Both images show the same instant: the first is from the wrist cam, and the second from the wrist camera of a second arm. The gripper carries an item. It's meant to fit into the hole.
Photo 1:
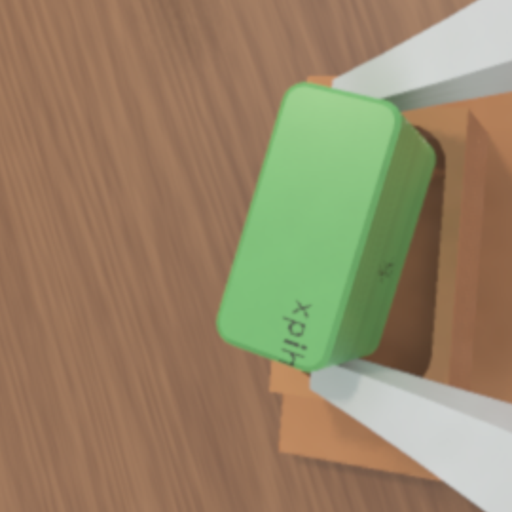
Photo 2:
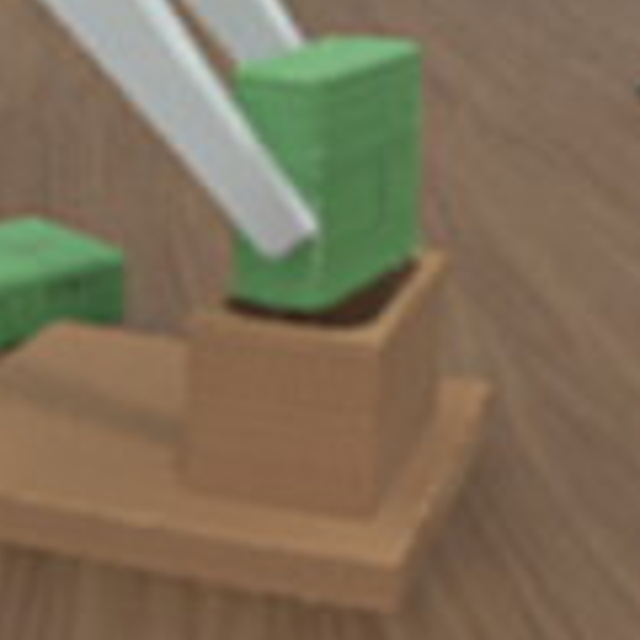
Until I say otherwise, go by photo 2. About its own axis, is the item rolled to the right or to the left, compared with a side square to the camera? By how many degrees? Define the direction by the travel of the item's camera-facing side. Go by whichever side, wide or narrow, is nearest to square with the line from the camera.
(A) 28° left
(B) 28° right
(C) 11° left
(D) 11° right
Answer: A
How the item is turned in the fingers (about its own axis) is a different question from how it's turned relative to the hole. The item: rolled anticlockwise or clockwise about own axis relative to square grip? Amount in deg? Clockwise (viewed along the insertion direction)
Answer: Clockwise, 13°
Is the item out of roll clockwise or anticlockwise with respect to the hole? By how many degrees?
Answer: Clockwise, 12°
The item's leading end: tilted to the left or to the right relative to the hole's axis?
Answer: Right
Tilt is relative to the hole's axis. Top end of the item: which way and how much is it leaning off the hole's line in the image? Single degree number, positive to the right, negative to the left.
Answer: -2°
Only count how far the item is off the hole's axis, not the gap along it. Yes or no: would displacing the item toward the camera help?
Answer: No
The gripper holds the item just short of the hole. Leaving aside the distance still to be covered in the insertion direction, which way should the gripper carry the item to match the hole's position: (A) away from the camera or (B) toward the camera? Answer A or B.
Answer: A
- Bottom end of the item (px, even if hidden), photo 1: (359, 240)
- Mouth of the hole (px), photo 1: (365, 254)
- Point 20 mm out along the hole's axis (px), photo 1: (331, 251)
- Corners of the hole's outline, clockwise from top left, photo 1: (305, 122), (449, 124), (428, 398), (285, 377)
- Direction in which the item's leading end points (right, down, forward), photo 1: [0.40, 0.08, 0.91]
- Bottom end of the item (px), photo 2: (327, 274)
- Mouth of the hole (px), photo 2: (327, 283)
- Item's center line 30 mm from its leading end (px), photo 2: (328, 81)
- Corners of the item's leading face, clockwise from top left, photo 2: (231, 297), (337, 241), (414, 253), (315, 313)
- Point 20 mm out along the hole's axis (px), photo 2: (333, 157)
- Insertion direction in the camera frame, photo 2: [-0.08, 0.98, 0.16]
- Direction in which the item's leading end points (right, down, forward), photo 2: [-0.04, 0.98, 0.17]
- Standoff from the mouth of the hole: 2 mm
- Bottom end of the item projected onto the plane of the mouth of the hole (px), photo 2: (326, 288)
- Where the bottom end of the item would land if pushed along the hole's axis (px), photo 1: (363, 240)
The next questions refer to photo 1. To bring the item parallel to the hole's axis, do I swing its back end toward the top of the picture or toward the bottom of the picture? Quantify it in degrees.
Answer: Down, 1°
